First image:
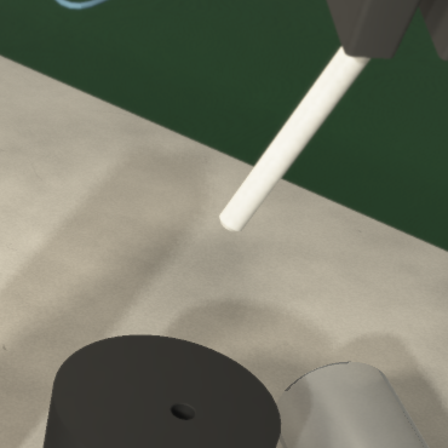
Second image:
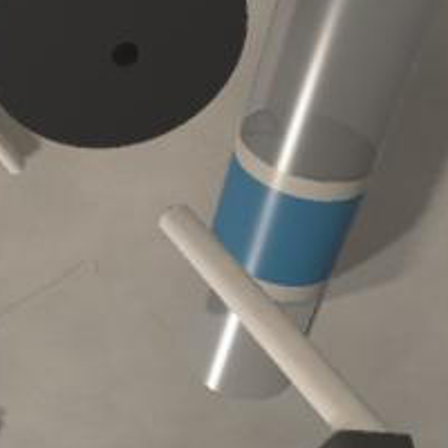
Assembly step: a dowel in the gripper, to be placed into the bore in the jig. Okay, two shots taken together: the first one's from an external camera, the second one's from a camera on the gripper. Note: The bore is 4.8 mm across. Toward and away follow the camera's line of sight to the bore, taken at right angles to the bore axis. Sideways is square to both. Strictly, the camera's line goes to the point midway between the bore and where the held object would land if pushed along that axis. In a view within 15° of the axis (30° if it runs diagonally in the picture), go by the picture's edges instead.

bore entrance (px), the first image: (183, 411)
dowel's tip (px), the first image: (228, 226)
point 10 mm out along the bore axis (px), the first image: (194, 371)
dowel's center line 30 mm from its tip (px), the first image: (343, 69)
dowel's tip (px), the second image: (171, 213)
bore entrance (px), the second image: (126, 55)
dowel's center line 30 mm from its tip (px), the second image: (324, 388)
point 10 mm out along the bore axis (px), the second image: (137, 85)
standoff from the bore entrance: 41.9 mm
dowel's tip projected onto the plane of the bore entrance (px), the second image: (117, 58)
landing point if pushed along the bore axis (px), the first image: (176, 413)
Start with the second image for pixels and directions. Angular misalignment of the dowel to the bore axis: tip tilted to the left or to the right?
left
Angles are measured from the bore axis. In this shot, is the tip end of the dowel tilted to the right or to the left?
It's tilted to the left.
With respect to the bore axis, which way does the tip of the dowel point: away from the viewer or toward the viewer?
toward
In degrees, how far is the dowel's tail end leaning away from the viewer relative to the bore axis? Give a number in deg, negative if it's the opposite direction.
+11.4
